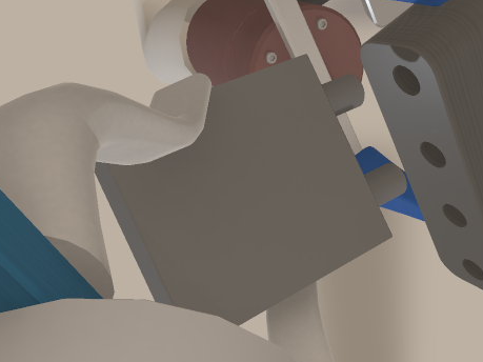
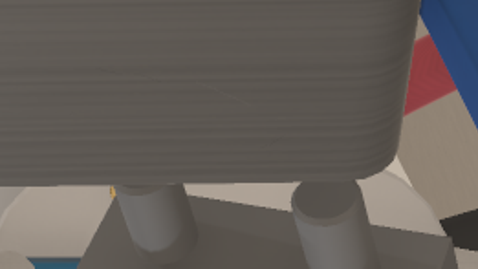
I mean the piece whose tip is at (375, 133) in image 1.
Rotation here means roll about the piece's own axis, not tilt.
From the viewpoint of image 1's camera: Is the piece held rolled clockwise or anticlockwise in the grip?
Anticlockwise
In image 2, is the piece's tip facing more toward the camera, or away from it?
Toward
